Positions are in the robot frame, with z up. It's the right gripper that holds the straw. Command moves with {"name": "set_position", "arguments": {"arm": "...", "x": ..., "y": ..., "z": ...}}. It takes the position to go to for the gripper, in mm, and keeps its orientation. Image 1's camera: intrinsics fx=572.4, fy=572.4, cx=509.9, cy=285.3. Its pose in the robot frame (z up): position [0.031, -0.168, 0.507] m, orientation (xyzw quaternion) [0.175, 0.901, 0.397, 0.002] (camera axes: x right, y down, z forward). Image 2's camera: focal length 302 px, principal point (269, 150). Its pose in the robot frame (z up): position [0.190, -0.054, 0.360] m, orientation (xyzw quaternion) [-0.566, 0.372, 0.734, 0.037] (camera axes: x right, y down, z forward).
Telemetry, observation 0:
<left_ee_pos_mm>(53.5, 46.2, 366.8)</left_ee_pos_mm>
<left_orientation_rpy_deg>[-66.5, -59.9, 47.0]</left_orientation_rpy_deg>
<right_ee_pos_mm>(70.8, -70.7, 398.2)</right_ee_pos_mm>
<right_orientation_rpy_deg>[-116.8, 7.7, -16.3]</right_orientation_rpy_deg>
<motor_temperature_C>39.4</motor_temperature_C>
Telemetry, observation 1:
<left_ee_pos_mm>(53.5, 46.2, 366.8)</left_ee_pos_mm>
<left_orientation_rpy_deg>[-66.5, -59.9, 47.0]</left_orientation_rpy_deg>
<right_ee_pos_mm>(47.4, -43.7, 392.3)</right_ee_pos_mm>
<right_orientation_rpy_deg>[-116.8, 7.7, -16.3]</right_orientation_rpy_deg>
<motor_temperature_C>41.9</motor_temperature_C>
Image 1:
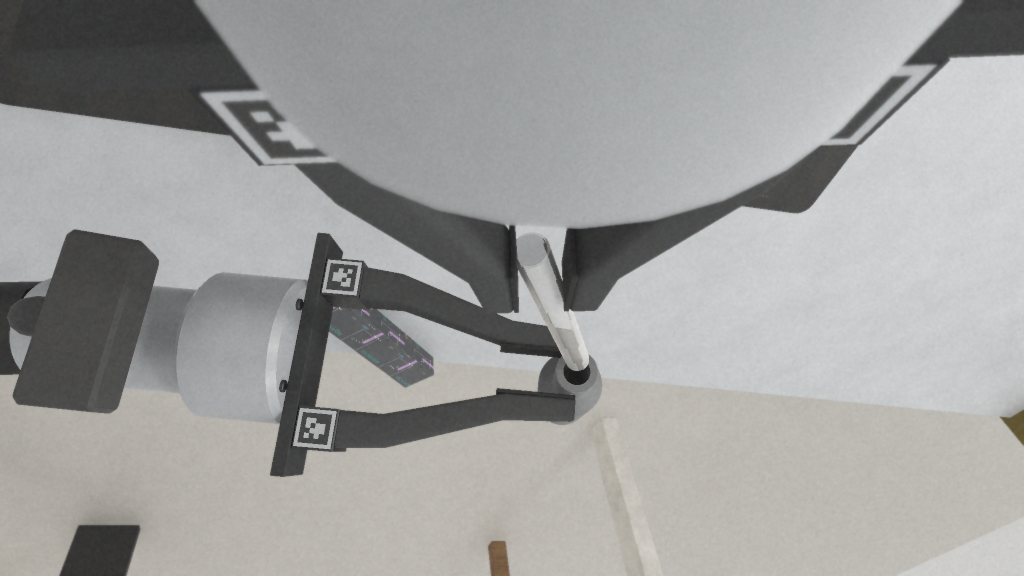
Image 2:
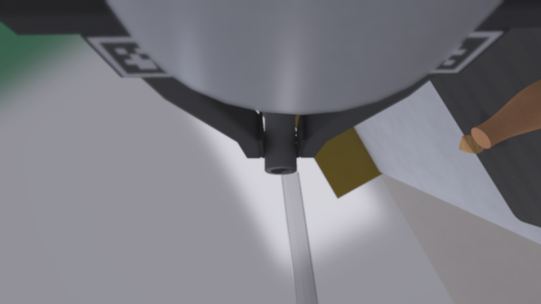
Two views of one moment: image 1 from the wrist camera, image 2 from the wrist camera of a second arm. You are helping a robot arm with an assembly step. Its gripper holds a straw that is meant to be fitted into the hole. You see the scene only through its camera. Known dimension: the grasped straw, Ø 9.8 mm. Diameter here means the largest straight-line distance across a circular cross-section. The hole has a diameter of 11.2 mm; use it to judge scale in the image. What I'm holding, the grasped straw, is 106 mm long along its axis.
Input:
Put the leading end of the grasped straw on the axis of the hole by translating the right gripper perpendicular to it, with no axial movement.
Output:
{"name": "set_position", "arguments": {"arm": "right", "x": 48.9, "y": -41.9, "z": 396.6}}
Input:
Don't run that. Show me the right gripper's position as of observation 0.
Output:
(70.8, -70.7, 398.2)
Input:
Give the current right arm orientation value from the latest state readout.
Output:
[-116.8, 7.7, -16.3]
